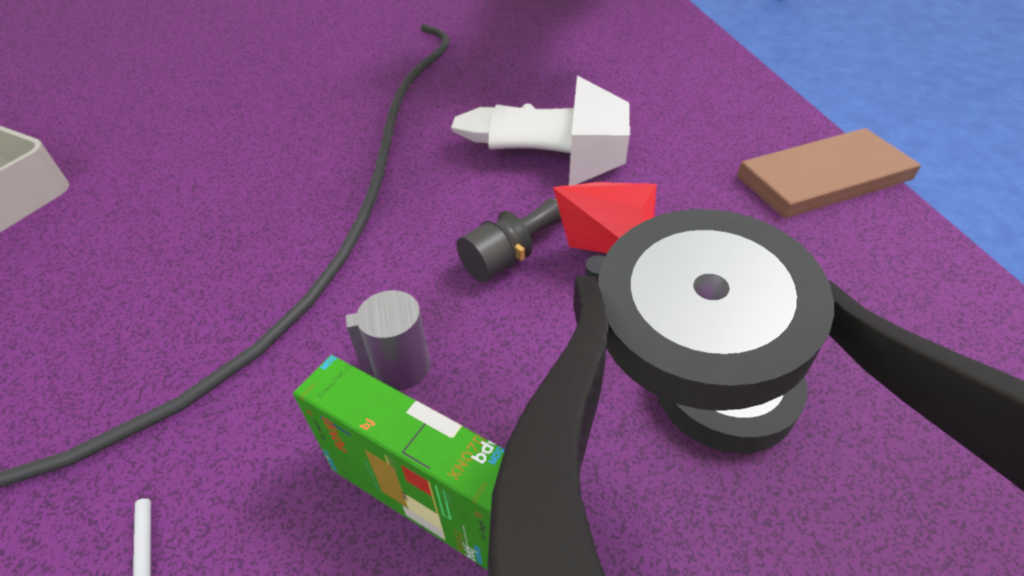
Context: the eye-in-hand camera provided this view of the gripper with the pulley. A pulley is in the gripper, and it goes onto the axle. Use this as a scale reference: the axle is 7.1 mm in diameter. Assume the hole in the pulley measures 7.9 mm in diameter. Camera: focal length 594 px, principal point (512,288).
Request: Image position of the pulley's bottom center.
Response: (703,317)

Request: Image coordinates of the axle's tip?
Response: (598,264)

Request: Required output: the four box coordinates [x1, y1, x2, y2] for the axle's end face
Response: [585, 255, 612, 273]

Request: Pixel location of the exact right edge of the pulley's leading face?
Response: (818,336)

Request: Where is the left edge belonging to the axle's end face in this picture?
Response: (586,262)

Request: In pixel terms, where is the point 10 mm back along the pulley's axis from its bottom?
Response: (710,291)

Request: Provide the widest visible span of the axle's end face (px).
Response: 26 px

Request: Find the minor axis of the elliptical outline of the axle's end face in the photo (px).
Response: 18 px

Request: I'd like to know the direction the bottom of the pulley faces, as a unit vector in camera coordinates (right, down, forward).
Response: [0.10, 0.63, 0.77]

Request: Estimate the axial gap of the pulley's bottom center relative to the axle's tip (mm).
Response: 3.5 mm

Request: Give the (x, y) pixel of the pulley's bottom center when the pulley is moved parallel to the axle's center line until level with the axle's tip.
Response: (700,326)

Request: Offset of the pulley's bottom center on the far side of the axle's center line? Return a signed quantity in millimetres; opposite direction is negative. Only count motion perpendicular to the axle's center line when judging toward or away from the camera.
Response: -14.7

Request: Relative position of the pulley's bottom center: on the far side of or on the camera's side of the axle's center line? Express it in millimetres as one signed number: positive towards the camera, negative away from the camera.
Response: 14.7

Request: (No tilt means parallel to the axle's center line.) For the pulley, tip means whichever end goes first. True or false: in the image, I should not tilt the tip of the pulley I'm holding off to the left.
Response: False

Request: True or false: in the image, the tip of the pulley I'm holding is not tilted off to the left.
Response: True

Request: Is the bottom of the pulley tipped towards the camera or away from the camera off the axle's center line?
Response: away

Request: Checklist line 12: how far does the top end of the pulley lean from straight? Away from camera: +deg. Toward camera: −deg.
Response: -5°

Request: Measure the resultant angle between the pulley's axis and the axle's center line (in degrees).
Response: 6°
